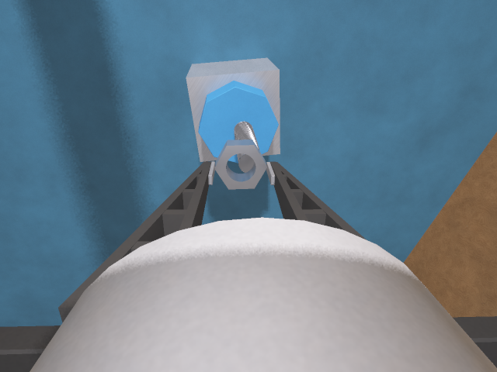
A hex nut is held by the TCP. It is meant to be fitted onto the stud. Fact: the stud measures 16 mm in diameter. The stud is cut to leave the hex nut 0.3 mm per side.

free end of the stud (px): (250, 163)
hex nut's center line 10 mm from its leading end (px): (240, 165)
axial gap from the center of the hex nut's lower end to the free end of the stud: 8.1 mm
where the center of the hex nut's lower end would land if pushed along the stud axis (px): (239, 154)
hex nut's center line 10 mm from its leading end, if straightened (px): (241, 168)
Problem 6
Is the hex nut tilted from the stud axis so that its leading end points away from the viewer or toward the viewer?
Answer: away
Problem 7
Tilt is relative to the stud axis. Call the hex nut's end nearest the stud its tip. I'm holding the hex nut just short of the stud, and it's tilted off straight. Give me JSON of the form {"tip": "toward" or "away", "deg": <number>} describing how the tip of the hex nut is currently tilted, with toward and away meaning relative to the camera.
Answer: {"tip": "away", "deg": 9.7}
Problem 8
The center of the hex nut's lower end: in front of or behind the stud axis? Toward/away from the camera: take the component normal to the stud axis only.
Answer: in front
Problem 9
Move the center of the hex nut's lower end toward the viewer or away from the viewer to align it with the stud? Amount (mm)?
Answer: away, 7.5 mm
